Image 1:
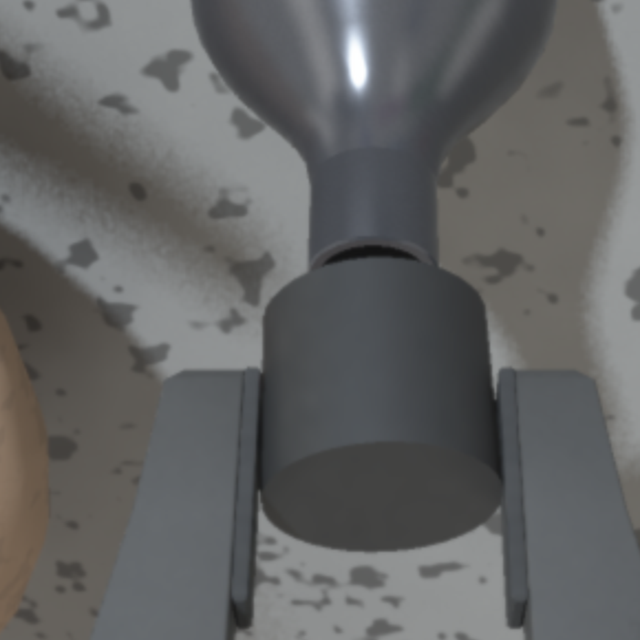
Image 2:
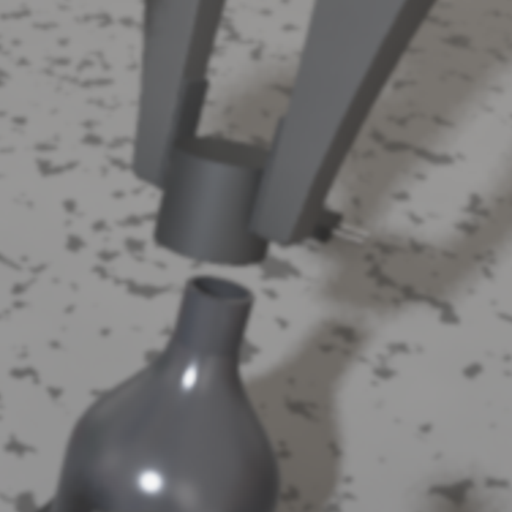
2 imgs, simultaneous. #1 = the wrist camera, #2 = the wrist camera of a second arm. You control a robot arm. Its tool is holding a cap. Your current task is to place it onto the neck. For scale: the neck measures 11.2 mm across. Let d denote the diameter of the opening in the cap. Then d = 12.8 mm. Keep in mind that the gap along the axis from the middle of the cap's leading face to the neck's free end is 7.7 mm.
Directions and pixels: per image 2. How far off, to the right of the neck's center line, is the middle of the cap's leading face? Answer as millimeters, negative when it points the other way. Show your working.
Leading end at x=208, y=246, neck at x=220, y=288
Gap along the axis ≈ 7.7 mm
Pushed straight on, it lands at x=197, y=291
Its miss has a component of 21.9 px to the left
Scale that way ≈ 6.49 px/mm
Offset = 21.9 / 6.49 = 3.4 mm
Answer: -3.4

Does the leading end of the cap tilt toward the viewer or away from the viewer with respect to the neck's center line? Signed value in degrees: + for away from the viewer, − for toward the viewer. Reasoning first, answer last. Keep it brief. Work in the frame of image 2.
If it were straight, the cap would be seen about 72° from end-on
It's seen about 73° from end-on
Its rear end leans 73 - 72 = 1° away from the viewer, so its leading end points toward the viewer
Answer: -1

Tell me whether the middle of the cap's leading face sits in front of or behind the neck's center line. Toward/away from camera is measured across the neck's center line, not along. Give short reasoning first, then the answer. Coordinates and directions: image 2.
Image 2: leading end at x=208, y=246, neck at x=220, y=288
Image 1: leading end at x=374, y=319, neck at x=373, y=276
Let g be the gap along the axis, d the offset away from image 2's camera, and s the offset to the right in image 2
s ≈ -3.4 mm
In image 2 it looks 5.8 mm out along the axis: 0.94 g + 0.33 d = 5.8
In image 1 it looks 0.1 mm across the axis (right is positive): 0.6 d - 0.8 s = 0.1
Solving: g = 7.7 mm, d = -4.4 mm
Answer: in front

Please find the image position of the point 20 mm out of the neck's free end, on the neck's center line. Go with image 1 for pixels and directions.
x=372, y=495

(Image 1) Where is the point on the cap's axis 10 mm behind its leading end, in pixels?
x=379, y=433

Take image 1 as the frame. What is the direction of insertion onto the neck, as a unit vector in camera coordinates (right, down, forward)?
[0.00, -0.77, 0.64]

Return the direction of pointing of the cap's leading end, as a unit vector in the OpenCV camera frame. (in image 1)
[-0.04, -0.77, 0.64]

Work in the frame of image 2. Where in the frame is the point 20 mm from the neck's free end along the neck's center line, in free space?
x=252, y=170

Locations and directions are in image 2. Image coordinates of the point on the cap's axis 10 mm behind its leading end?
x=222, y=185

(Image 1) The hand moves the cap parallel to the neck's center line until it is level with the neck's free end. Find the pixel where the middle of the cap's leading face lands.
x=374, y=238
